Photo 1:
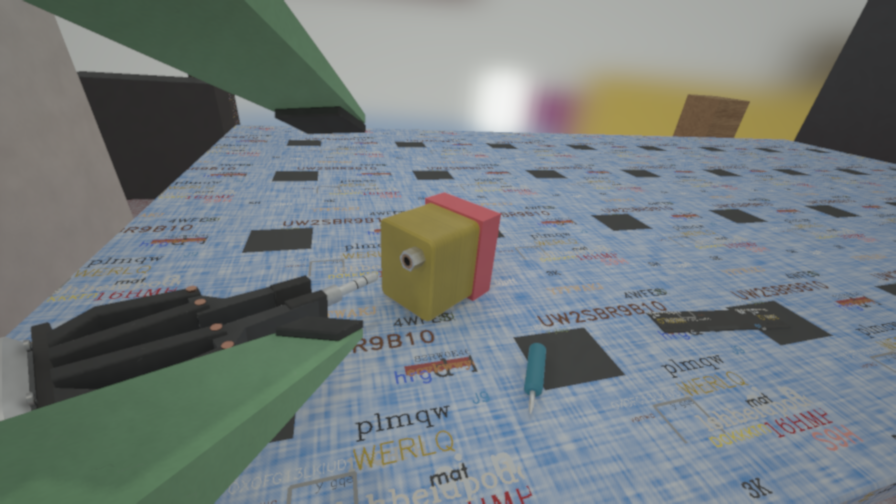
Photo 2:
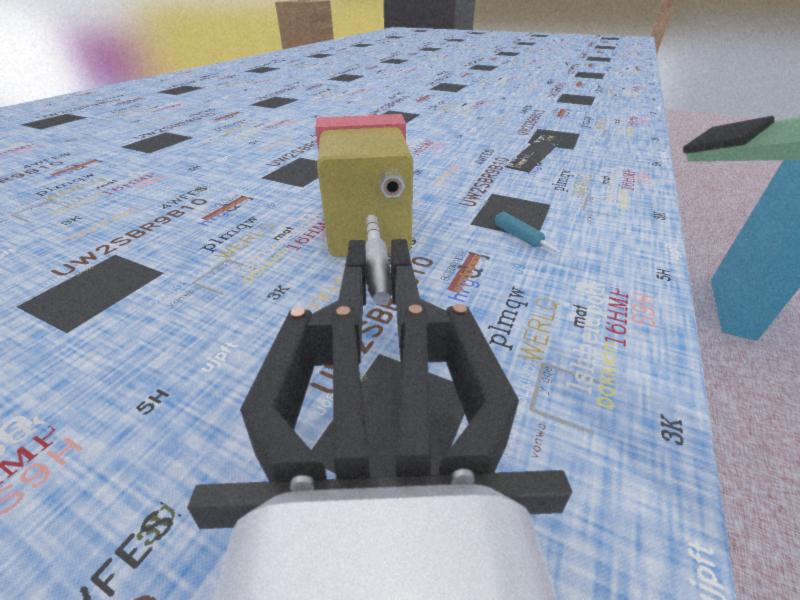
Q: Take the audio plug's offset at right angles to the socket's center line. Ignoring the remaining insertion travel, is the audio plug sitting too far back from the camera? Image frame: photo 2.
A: Yes.
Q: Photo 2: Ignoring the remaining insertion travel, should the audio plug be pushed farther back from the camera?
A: No.
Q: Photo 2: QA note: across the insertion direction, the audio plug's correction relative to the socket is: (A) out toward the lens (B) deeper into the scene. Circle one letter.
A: A
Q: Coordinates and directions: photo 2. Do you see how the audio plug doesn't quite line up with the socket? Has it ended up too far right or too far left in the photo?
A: It's ended up too far left.
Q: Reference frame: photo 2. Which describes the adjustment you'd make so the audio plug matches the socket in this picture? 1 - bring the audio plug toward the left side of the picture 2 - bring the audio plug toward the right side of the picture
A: 2
